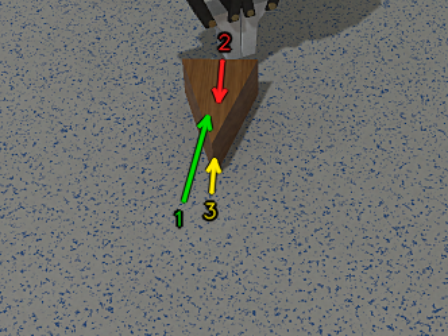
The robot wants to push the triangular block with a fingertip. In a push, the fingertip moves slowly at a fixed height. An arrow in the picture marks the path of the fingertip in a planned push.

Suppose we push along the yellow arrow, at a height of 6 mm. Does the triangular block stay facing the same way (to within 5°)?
Yes.
